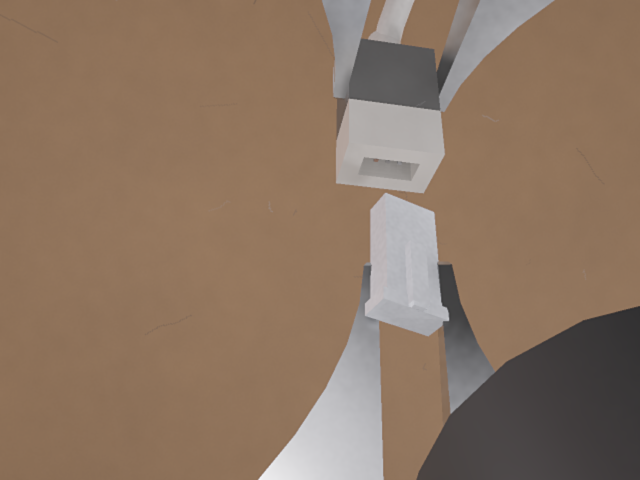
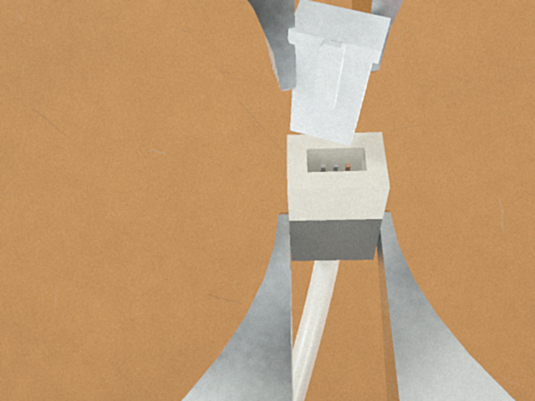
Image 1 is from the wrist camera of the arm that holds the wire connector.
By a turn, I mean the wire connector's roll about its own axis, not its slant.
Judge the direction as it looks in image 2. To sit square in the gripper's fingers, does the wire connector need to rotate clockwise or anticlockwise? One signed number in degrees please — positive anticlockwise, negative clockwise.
+31
